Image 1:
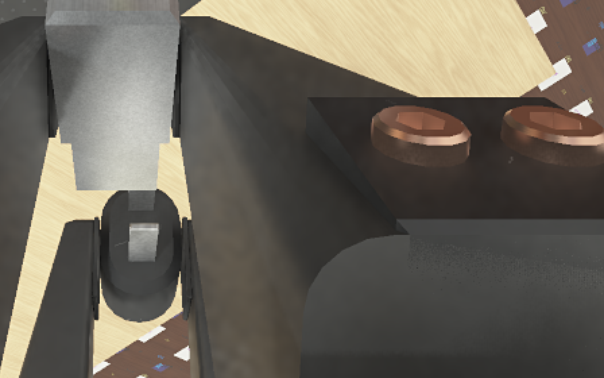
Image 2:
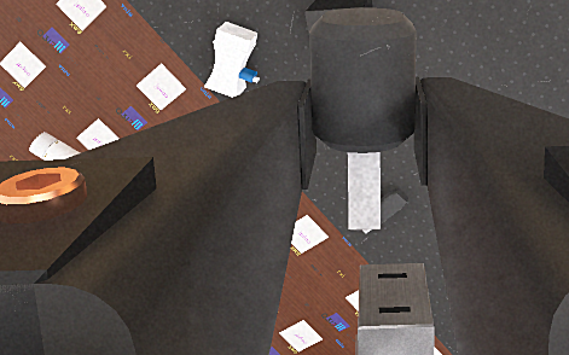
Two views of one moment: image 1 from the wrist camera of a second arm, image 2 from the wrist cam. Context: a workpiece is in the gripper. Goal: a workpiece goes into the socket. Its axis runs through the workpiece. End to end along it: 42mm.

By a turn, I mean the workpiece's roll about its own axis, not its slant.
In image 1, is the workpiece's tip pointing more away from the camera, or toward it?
toward
